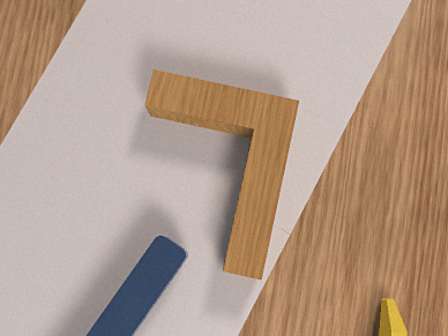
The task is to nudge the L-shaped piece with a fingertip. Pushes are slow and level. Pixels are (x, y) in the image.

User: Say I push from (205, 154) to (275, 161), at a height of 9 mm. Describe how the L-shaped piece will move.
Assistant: It slides along with almost no turn.
